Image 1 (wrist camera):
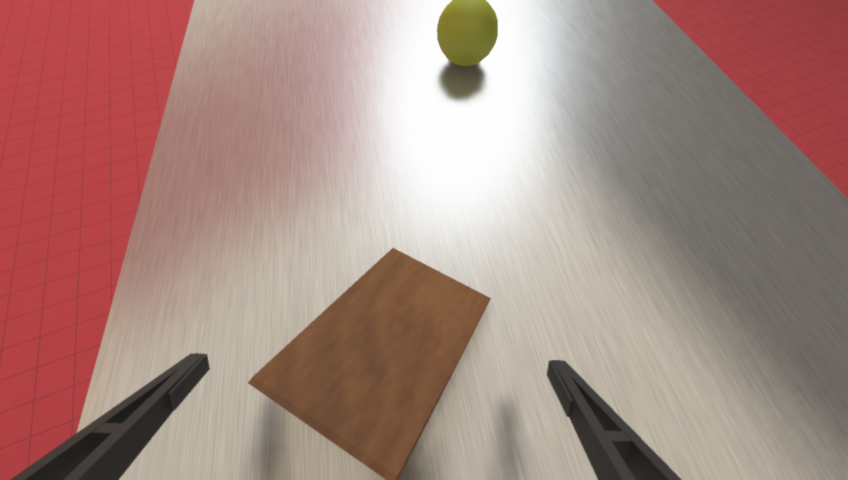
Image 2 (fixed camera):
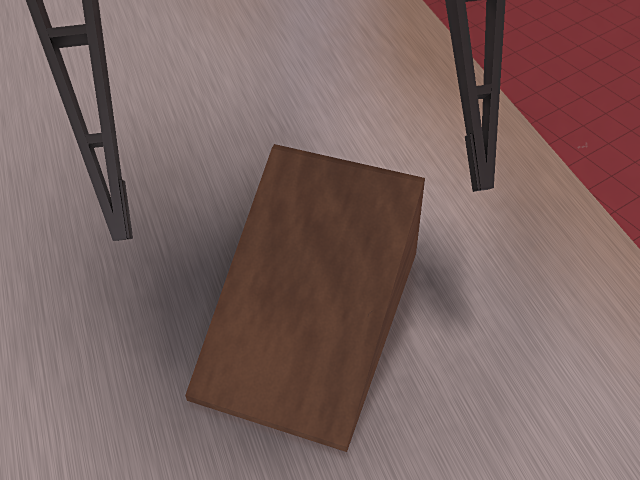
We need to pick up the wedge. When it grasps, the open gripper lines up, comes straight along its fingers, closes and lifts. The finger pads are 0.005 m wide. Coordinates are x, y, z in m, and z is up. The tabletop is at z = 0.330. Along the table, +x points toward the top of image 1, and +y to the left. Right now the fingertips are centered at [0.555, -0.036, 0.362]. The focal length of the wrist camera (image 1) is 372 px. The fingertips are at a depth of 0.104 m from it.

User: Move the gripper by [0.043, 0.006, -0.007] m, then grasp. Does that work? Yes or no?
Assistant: No

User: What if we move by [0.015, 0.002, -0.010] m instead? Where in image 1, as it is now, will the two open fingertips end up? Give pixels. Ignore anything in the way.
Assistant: [229, 320] and [522, 326]

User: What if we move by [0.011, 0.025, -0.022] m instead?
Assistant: [175, 344] and [450, 350]

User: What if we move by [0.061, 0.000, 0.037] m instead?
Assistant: [213, 107] and [550, 117]

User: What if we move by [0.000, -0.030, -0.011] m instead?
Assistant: [325, 371] and [631, 376]

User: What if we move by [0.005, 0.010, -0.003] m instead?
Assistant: [183, 345] and [506, 351]
